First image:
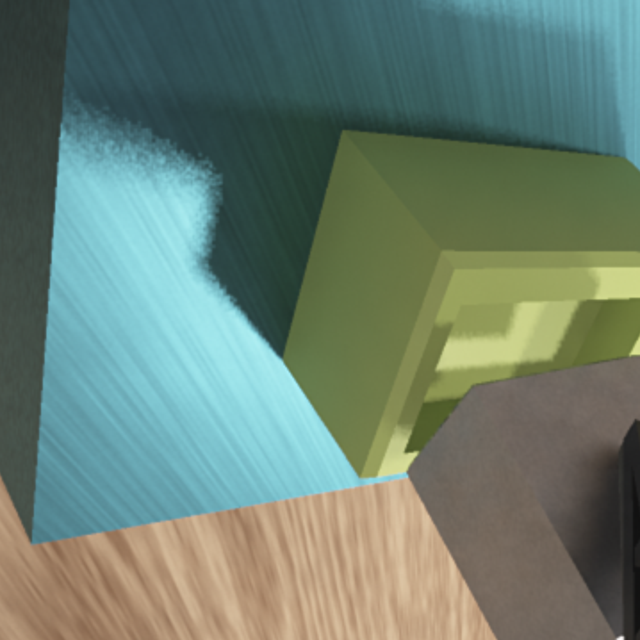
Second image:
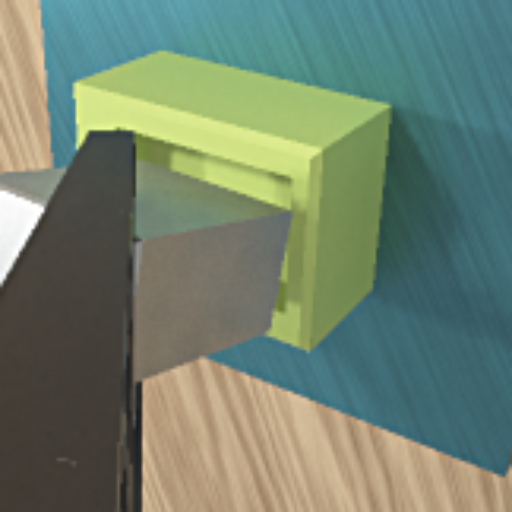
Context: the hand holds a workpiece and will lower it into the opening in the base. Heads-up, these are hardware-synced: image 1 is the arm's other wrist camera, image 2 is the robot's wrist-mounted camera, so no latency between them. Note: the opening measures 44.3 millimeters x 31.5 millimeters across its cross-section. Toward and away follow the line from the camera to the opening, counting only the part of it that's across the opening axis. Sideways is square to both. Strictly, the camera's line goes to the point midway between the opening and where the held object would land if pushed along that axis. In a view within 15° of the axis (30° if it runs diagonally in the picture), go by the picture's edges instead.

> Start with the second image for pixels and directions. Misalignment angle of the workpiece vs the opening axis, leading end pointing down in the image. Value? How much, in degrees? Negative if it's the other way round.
14
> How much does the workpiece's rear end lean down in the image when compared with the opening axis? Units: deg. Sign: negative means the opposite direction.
-14
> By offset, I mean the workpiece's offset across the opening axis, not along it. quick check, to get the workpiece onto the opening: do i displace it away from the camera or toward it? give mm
away from the camera, 5.9 mm
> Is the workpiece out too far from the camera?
No
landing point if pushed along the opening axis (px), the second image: [229, 228]
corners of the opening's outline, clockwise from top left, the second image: [115, 126], [292, 177], [285, 314], [120, 254]
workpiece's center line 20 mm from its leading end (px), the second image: [142, 257]
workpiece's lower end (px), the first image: [525, 407]
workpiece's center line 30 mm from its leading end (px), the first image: [613, 560]
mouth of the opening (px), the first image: [536, 372]
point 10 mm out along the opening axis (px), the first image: [567, 411]
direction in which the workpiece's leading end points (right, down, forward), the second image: [0.52, -0.12, 0.85]
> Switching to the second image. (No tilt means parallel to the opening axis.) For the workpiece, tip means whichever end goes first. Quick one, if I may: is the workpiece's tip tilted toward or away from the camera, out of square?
Away
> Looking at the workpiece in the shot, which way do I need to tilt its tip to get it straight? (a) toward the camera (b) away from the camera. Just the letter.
a
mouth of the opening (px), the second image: [199, 219]
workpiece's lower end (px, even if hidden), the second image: [208, 242]
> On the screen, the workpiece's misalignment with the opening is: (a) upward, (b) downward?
(b) downward
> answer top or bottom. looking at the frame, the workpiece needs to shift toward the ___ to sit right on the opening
top
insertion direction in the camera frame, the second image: [0.49, -0.37, 0.79]
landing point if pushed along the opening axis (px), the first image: [501, 377]
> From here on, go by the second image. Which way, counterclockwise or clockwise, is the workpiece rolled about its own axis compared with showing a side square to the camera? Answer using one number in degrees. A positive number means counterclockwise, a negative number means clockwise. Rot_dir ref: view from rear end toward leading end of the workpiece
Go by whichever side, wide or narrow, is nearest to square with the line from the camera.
-27
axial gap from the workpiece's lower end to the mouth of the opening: 0.0078 m
